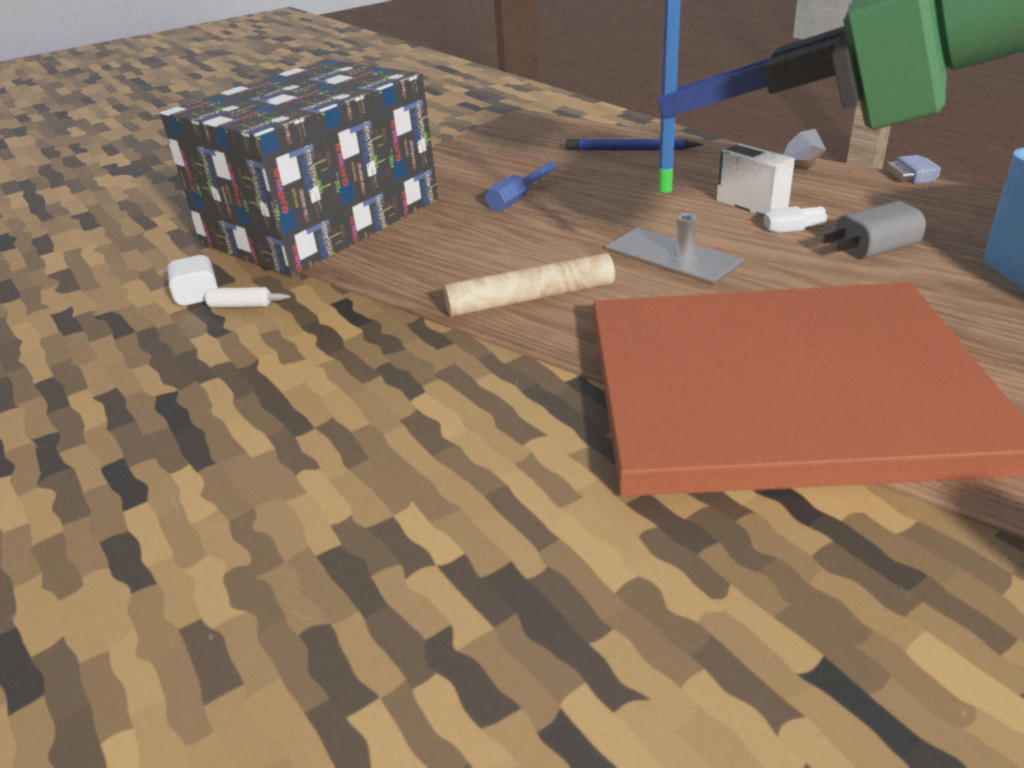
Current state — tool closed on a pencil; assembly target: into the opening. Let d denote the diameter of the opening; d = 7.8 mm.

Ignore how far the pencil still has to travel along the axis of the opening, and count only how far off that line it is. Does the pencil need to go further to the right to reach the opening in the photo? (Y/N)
Y

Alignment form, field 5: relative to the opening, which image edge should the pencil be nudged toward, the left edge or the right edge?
Right edge

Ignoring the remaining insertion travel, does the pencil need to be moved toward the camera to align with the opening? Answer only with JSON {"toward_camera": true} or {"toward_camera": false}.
{"toward_camera": false}

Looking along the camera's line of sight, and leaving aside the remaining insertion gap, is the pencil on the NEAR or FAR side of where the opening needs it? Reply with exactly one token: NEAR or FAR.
NEAR

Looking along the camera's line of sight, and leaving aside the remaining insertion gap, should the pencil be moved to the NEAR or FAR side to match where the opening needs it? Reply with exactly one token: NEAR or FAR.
FAR
